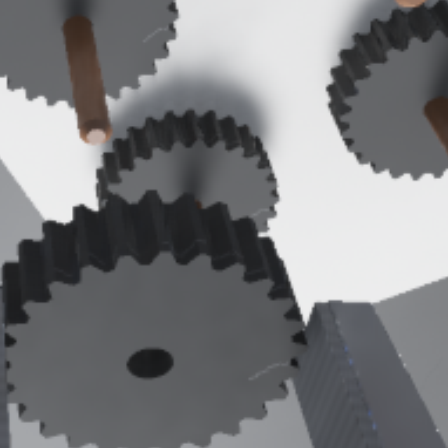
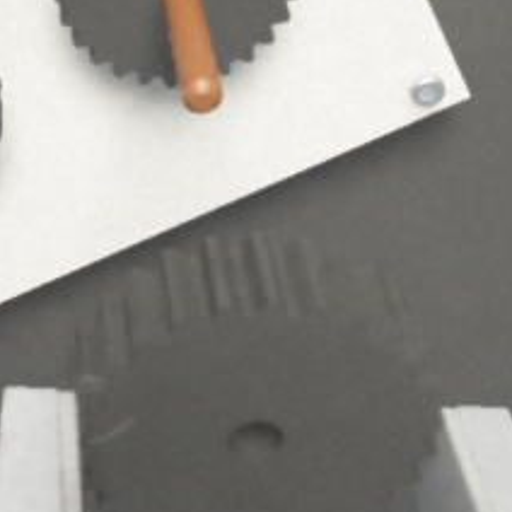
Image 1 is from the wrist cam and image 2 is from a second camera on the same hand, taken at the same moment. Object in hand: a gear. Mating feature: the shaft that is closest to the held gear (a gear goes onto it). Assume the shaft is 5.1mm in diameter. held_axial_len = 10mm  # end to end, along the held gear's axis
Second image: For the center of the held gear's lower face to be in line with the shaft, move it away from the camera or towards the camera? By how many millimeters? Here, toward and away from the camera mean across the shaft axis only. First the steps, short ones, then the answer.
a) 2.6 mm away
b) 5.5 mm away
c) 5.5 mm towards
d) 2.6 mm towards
The second image: leading end at (240, 367), shaft at (203, 102)
The first image: leading end at (138, 300), shaft at (96, 136)
Let g be the gap along the axis, d the offset away from the second image's camera, and s the offset to the right in the second image
s ≈ -1.9 mm
In the second image it looks 26.7 mm out along the axis: 0.57 g + 0.82 d + 0.01 s = 26.7
In the first image it looks 20.2 mm out along the axis: 0.63 g - 0.77 d + 0.03 s = 20.2
Solving: g = 38.9 mm, d = 5.5 mm
Final answer: c

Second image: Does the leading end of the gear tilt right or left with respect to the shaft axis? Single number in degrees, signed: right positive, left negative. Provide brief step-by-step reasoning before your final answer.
Leading end at (240, 367)
10 mm back along its center line: (255, 443)
If it were straight, that would be at (255, 443)
The difference has a component of 0.0 px right
At about 10.74 px/mm, that's 0.0 / 10.74 = 0.0 mm
Its tail end leans asin(0.0 / 10) = 0° that way
Final answer: 0

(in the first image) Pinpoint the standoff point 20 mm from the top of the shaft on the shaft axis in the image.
(112, 227)

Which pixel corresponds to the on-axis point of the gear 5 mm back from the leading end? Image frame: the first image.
(144, 332)

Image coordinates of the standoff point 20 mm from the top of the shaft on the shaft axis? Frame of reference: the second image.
(225, 203)

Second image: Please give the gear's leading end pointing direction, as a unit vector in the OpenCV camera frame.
[0.00, -0.59, 0.81]

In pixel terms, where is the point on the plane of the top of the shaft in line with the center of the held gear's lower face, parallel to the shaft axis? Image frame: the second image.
(196, 142)

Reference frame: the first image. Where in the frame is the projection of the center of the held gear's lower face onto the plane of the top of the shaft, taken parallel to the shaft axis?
(102, 105)

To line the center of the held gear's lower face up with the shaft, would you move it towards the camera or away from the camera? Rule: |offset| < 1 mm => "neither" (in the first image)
away
